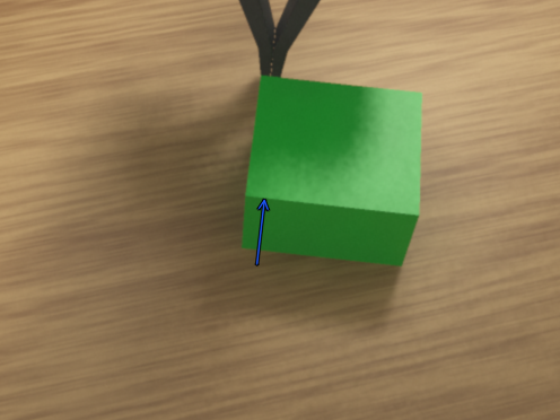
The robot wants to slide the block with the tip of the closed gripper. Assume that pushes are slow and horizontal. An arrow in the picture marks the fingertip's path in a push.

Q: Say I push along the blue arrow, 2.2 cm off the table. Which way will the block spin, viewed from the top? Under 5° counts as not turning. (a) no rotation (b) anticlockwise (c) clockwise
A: c
